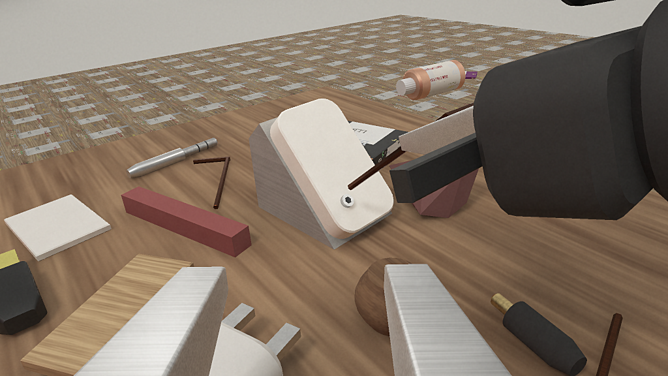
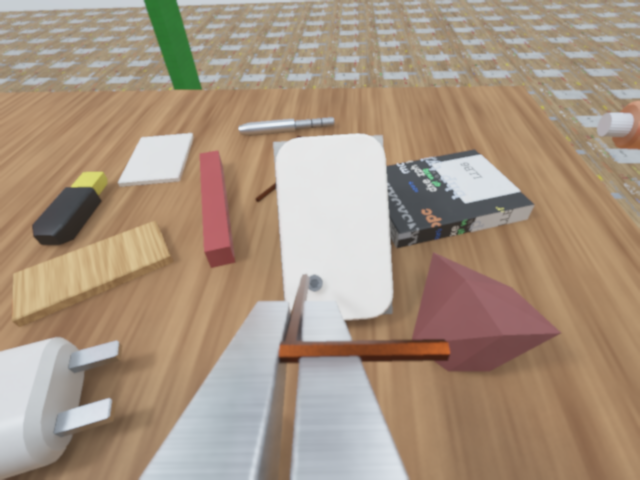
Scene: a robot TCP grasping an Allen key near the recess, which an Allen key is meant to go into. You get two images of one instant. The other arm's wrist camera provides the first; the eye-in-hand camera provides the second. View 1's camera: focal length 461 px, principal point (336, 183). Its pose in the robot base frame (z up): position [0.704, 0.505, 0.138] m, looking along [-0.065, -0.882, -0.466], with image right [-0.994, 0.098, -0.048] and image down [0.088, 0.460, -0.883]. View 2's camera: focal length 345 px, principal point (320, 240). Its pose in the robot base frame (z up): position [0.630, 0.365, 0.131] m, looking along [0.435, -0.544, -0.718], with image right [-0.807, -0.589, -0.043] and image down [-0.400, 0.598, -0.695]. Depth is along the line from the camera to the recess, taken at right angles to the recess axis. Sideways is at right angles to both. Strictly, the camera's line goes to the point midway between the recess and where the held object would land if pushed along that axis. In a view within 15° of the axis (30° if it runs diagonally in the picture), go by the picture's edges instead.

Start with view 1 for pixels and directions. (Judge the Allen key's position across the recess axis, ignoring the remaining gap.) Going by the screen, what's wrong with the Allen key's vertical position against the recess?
It's high
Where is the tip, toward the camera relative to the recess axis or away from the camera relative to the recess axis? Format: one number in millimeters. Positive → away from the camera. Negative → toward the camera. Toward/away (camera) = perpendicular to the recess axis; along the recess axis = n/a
-2.6
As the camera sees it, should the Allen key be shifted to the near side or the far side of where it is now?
the far side
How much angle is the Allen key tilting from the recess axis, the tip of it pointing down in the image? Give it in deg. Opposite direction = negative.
-1
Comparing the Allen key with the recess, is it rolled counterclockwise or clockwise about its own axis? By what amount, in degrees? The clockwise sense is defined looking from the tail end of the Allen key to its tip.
Hard to tell from this view: probably between 13° clockwise and 15° counterclockwise. A closer look or another angle would help.
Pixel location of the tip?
(350, 187)
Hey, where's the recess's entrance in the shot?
(348, 200)
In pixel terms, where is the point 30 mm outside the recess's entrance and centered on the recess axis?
(381, 176)
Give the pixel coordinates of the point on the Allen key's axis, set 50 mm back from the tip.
(414, 141)
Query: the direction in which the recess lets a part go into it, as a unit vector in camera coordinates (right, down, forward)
[-0.48, 0.39, 0.79]
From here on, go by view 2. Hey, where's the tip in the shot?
(305, 277)
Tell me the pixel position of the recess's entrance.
(314, 283)
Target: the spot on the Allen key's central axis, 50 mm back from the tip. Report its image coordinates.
(297, 316)
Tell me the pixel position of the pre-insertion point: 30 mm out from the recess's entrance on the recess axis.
(313, 300)
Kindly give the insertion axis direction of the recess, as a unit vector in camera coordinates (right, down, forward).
[-0.01, -0.04, 1.00]
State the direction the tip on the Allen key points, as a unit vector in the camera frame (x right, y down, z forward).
[-0.01, -0.06, 1.00]
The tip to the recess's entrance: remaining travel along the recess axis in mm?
10.4 mm
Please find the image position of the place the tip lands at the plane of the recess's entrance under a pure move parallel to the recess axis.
(305, 273)
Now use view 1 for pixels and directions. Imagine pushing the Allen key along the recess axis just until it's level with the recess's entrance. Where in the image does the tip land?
(339, 195)
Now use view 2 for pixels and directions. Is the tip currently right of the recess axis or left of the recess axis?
left
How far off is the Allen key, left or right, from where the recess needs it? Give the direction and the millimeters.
3.3 mm left
